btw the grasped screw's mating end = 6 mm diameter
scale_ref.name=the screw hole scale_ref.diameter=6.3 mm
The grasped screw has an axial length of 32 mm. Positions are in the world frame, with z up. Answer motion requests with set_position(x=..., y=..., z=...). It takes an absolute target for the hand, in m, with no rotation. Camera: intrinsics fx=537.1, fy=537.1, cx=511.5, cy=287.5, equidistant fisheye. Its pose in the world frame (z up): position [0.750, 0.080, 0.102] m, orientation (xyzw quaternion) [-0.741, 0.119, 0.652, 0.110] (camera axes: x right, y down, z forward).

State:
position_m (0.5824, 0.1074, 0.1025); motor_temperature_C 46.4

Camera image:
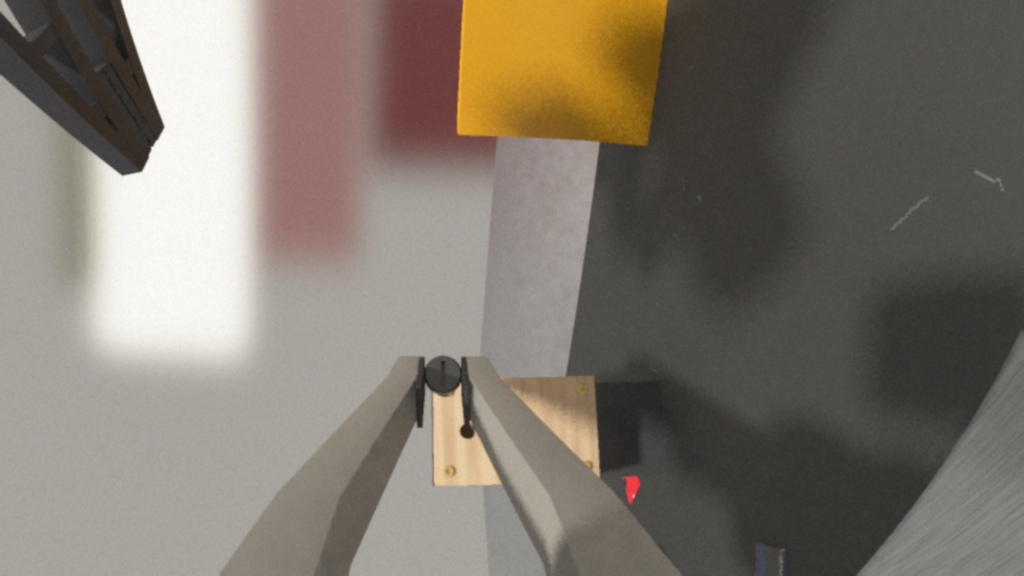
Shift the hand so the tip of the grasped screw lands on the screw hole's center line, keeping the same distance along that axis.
set_position(x=0.5824, y=0.0935, z=0.0934)

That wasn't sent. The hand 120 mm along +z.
set_position(x=0.5824, y=0.1074, z=0.2225)

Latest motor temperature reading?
46.4 C
